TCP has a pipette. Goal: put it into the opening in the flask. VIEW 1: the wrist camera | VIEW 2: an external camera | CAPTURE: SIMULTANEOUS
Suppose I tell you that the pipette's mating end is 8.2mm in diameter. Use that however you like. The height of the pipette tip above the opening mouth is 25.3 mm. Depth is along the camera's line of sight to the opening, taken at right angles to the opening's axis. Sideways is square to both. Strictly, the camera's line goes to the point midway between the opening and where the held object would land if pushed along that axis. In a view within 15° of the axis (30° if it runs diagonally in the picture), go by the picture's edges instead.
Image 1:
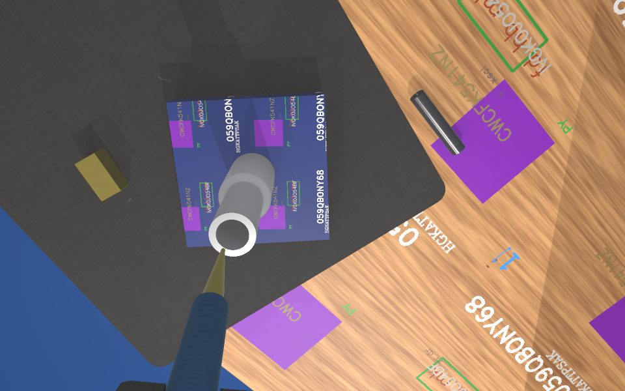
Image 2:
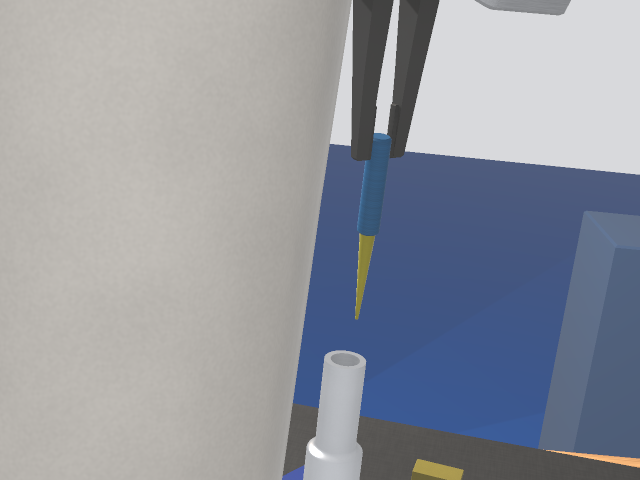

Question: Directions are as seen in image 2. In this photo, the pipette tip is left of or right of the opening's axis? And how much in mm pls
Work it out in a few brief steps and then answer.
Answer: Tip at (356, 318), opening at (345, 359)
Gap along the axis ≈ 25.3 mm
Pushed straight in, it lands at (351, 362)
Its miss has a component of 6.3 px right
Scale that way ≈ 1.87 px/mm
Offset = 6.3 / 1.87 = 3.4 mm
So: 3.4 mm right
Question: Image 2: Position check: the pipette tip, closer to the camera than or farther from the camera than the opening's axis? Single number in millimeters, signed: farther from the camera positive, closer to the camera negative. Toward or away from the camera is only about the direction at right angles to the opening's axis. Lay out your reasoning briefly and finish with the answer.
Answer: Image 2: tip at (356, 318), opening at (345, 359)
Image 1: tip at (223, 249), opening at (232, 235)
Let g be the gap along the axis, d the offset away from image 2's camera, and s the offset to the right in image 2
s ≈ 3.4 mm
In image 2 it looks 21.8 mm out along the axis: 0.9 g + 0.43 d = 21.8
In image 1 it looks 7.1 mm out along the axis: 0.42 g + 0.79 d - 0.45 s = 7.1
Solving: g = 25.5 mm, d = -2.6 mm
So: -2.6
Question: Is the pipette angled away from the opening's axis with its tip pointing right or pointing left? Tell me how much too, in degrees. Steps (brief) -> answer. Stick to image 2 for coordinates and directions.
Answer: Tip at (356, 318)
50 mm back along its center line: (367, 232)
If it were straight, that would be at (367, 228)
The difference has a component of 0.8 px right
At about 1.97 px/mm, that's 0.8 / 1.97 = 0.4 mm
Its rear end leans asin(0.4 / 50) = 0° that way
So: 0 degrees
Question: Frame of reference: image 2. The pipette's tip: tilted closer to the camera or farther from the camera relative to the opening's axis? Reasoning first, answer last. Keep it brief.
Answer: If it were straight, the pipette would be seen about 67° from end-on
It's seen about 61° from end-on
Its rear end leans 67 - 61 = 6° closer to the camera, so its tip points farther from the camera
So: Farther
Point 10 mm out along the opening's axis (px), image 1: (229, 243)
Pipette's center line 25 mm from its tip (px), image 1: (217, 274)
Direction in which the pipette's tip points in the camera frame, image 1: [-0.12, -0.24, 0.96]
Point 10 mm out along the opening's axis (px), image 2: (347, 342)
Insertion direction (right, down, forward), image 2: [-0.10, 0.95, 0.31]
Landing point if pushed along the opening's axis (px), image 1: (231, 226)
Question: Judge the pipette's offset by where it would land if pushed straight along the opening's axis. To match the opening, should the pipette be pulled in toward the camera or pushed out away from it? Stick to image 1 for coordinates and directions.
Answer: Pushed out
